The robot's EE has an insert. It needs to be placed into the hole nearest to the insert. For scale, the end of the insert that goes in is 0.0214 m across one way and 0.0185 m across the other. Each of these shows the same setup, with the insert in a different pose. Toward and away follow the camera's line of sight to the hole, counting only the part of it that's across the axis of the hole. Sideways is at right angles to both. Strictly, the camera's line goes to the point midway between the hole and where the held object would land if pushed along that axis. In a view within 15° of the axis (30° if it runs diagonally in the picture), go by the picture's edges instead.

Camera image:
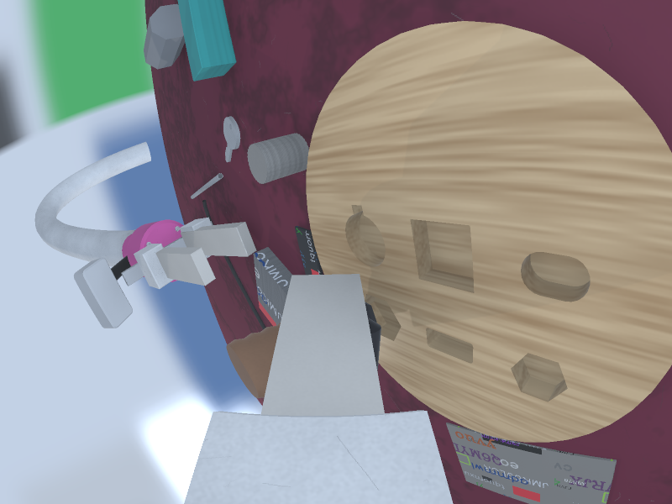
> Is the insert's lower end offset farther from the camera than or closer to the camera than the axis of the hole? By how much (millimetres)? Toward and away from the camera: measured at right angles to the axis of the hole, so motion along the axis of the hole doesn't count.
Farther, 1.5 mm
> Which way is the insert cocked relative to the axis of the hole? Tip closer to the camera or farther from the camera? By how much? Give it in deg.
Farther, 6 deg
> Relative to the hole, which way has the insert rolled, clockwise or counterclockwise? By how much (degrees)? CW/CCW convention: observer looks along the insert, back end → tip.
Clockwise, 9 deg
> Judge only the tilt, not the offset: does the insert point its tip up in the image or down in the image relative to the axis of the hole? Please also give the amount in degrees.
Down, 7 deg
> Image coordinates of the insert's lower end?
(365, 314)

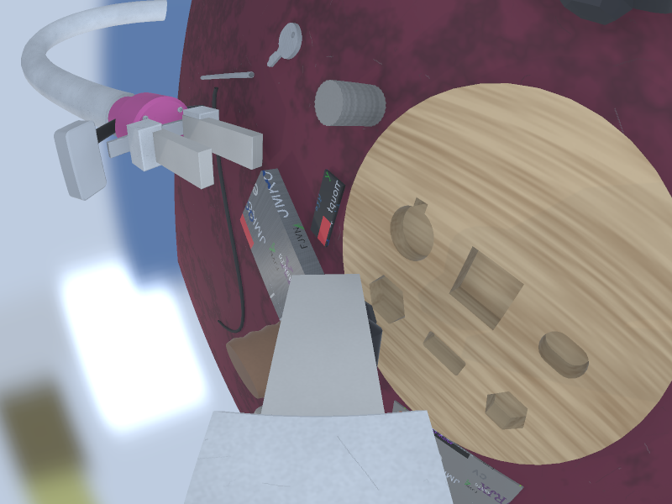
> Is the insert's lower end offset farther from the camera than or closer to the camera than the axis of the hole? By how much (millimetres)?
Farther, 1.6 mm
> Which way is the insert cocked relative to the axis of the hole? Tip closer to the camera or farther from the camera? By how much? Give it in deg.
0 deg
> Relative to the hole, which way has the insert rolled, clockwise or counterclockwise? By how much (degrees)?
Counterclockwise, 14 deg
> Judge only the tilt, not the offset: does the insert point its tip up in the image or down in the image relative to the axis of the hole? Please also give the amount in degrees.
0 deg
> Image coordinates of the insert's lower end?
(365, 313)

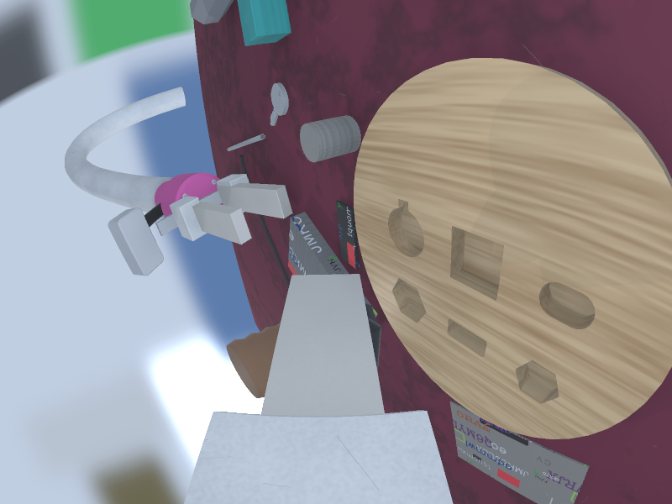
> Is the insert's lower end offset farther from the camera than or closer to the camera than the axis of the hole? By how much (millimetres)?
Closer, 3.6 mm
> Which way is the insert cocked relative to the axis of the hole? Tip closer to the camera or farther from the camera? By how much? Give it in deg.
Farther, 12 deg
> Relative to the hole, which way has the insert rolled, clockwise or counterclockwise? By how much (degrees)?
0 deg
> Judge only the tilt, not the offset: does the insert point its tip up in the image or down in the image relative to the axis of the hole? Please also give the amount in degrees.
Down, 2 deg
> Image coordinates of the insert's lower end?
(365, 314)

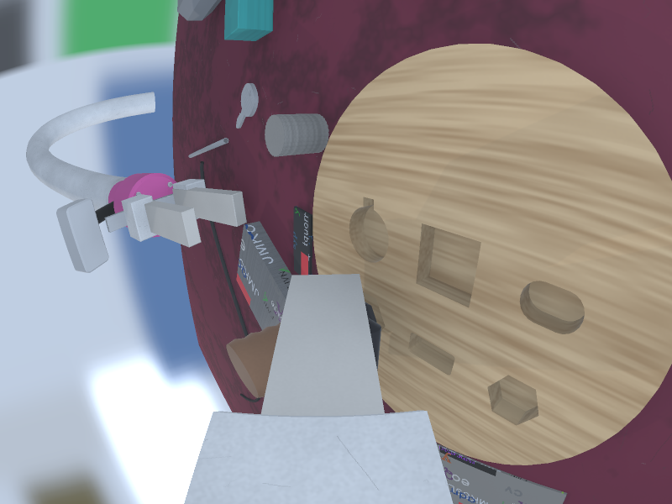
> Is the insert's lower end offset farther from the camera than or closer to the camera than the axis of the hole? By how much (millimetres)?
Closer, 0.1 mm
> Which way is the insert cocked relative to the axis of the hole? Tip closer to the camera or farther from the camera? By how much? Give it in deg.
0 deg
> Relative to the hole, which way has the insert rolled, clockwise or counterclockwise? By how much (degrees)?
0 deg
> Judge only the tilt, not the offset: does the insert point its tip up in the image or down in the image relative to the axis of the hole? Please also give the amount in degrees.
0 deg
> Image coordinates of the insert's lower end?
(365, 314)

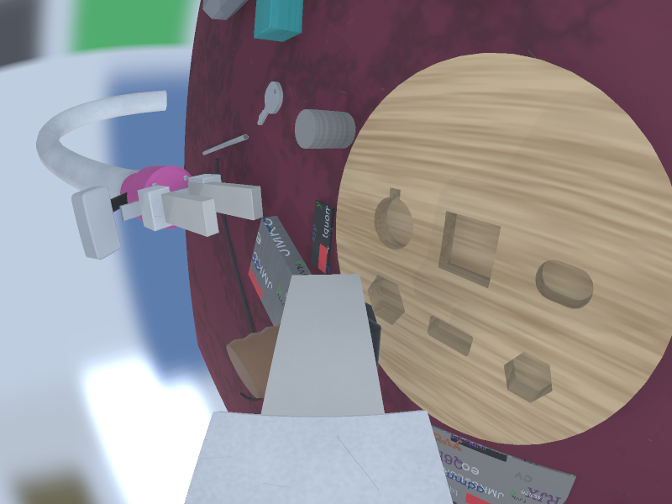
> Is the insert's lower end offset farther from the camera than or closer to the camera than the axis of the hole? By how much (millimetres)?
Farther, 1.1 mm
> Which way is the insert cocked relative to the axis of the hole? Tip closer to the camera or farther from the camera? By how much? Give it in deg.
Closer, 1 deg
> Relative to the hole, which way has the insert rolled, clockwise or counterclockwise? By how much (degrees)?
0 deg
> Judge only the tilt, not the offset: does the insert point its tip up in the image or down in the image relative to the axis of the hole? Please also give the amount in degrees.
Up, 3 deg
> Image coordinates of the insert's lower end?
(365, 314)

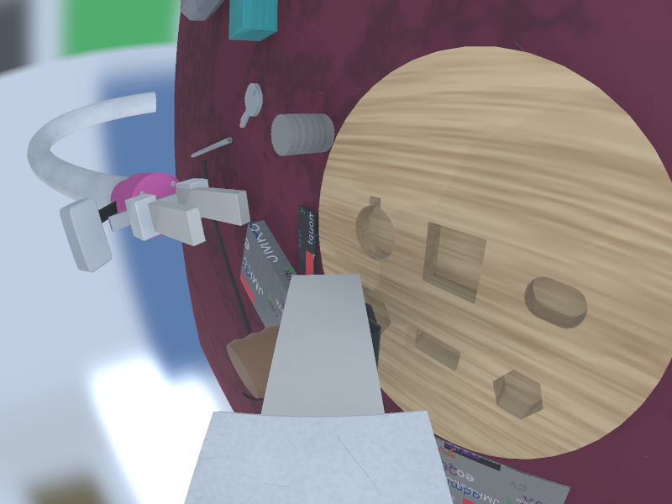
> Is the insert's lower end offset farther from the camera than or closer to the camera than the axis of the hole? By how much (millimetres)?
0.0 mm
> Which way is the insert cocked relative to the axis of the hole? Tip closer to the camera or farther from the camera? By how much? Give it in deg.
0 deg
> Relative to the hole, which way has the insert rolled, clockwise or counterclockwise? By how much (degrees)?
0 deg
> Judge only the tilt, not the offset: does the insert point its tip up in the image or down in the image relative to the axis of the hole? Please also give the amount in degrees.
0 deg
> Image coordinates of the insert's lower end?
(365, 314)
